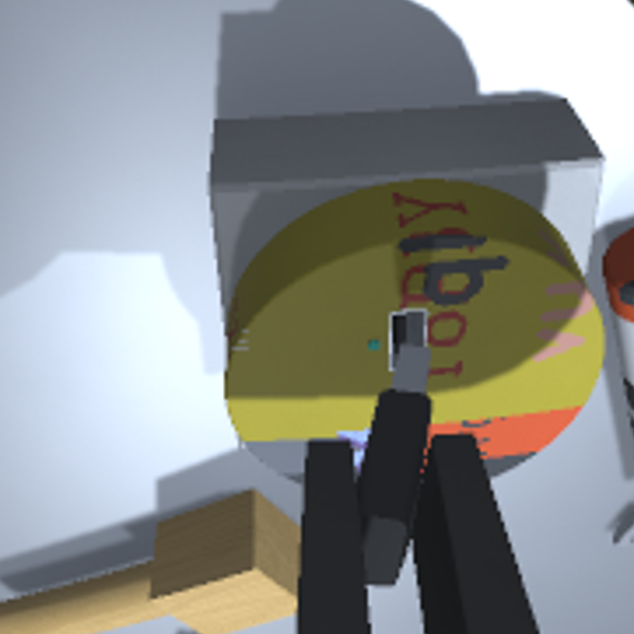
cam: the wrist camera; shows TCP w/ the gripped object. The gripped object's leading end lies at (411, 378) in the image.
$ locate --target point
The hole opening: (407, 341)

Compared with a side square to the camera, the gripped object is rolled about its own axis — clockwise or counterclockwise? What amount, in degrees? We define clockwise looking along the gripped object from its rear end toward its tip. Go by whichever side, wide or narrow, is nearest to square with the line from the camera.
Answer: 2 degrees counterclockwise

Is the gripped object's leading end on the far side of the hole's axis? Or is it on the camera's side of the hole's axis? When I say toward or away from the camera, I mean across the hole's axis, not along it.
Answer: Camera's side

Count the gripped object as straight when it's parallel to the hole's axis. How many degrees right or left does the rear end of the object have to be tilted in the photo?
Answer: 13° right.

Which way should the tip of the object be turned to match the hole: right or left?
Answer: Left

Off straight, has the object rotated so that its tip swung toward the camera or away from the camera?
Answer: Away from the camera

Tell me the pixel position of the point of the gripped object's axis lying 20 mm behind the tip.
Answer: (393, 471)

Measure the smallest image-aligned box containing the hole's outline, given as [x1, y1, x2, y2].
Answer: [390, 310, 425, 370]

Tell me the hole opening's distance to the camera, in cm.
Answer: 14.0 cm

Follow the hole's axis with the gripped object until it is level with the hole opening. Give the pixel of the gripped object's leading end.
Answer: (401, 323)

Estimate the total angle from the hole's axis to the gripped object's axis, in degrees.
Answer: 17
